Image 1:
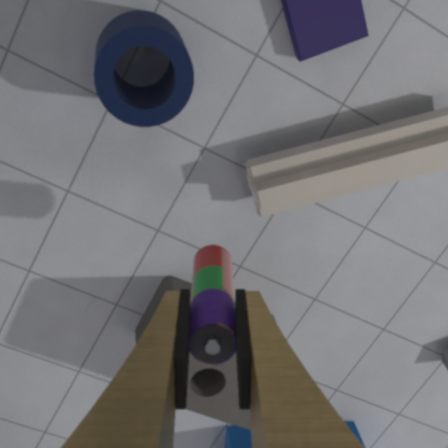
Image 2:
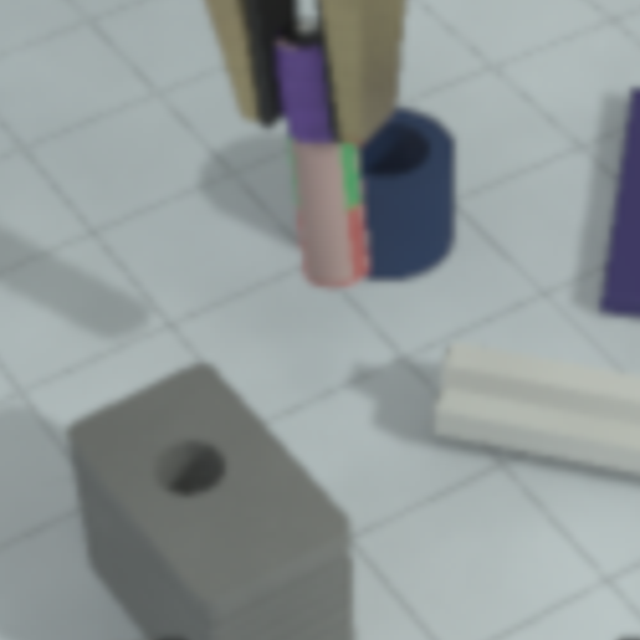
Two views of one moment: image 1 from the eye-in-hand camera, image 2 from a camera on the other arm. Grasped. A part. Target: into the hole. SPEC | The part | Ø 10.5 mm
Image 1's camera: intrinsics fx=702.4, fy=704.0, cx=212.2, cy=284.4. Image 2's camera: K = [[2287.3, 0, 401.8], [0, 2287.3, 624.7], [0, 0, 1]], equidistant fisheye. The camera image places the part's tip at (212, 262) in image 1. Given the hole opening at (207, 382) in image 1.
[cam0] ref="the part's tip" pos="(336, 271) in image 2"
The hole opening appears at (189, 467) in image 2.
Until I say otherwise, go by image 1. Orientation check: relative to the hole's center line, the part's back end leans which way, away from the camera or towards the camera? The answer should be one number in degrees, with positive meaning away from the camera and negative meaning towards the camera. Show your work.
If it were straight, the part would be seen about 30° from end-on
It's seen about 23° from end-on
Its back end leans 30 - 23 = 7° towards the camera, so its tip points away from the camera
Answer: -7
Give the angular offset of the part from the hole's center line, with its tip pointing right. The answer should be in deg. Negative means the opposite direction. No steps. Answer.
+6
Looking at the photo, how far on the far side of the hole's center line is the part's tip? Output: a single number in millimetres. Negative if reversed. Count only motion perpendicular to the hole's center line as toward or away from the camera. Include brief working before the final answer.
Image 1: tip at (212, 262), hole at (207, 382)
Image 2: tip at (336, 271), hole at (189, 467)
Let g be the gap along the axis, d the offset away from image 1's camera, and s the offset to the right in image 1
s ≈ 8.8 mm
In image 1 it looks -31.2 mm out along the axis: 0.64 g + 0.77 d - 0.02 s = -31.2
In image 2 it looks 28.8 mm out along the axis: 0.68 g - 0.66 d - 0.32 s = 28.8
Solving: g = 4.1 mm, d = -43.7 mm
Answer: -43.7
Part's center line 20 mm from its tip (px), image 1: (212, 295)
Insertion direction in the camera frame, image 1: [-0.13, -0.51, 0.85]
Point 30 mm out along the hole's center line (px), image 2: (173, 325)
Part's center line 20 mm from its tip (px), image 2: (324, 166)
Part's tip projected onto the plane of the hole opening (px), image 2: (336, 290)
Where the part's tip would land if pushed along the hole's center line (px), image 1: (210, 254)
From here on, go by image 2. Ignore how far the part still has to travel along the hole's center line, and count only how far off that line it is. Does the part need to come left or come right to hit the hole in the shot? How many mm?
Left, 25.0 mm
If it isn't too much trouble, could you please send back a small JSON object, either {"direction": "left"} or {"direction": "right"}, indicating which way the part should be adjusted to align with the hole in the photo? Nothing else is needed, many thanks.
{"direction": "left"}
